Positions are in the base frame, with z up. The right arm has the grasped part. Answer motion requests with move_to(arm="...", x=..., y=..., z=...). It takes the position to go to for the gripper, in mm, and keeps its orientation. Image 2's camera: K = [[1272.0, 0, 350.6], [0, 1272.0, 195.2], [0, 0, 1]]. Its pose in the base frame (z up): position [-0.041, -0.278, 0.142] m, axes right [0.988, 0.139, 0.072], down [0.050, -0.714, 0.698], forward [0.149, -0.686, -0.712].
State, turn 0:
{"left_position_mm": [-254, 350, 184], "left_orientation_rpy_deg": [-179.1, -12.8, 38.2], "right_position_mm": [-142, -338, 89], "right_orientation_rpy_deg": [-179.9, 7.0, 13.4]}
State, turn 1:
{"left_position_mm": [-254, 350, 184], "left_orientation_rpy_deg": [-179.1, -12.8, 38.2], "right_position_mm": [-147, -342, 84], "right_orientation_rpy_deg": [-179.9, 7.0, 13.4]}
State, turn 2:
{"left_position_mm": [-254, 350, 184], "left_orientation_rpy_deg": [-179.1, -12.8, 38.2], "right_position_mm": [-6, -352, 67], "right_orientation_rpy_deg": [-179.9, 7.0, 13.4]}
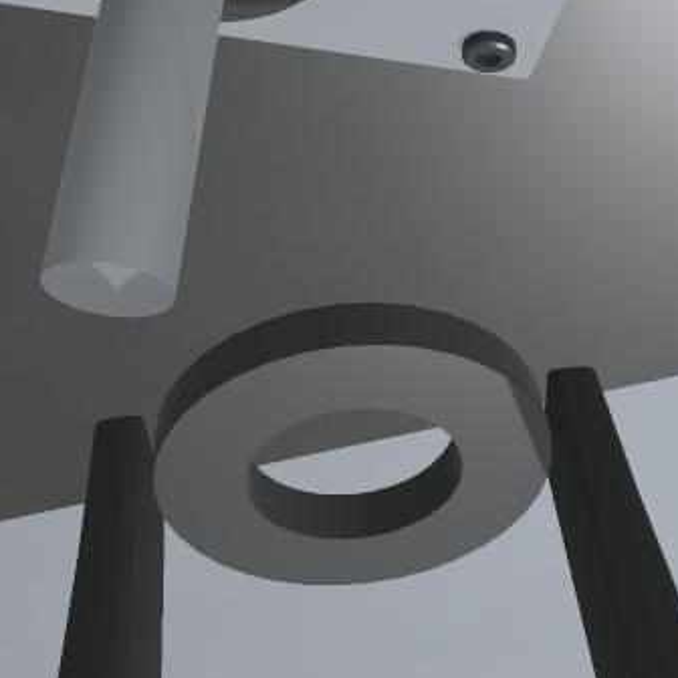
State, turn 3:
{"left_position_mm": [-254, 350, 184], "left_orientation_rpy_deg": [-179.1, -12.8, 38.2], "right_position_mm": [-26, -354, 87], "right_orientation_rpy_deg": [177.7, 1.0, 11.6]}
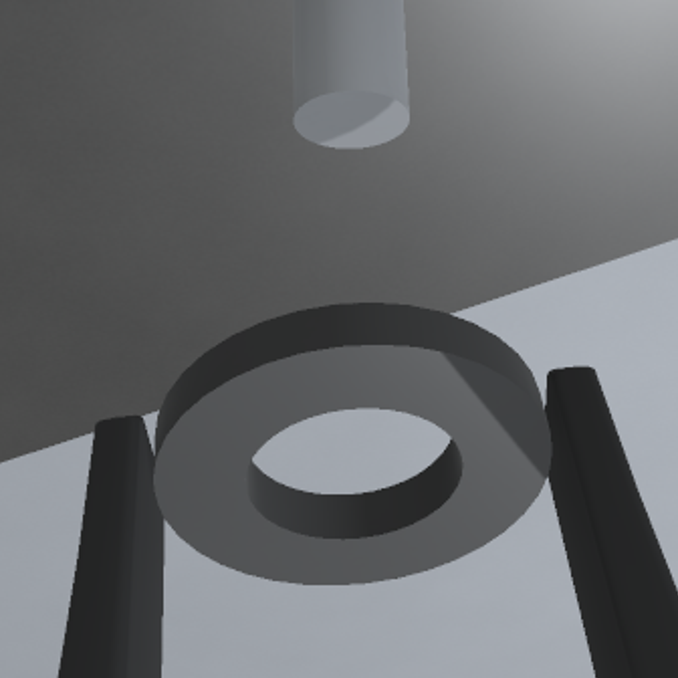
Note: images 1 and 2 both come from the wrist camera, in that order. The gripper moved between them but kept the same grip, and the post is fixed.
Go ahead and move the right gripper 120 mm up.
move_to(arm="right", x=-26, y=-354, z=207)
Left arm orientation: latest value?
[-179.1, -12.8, 38.2]
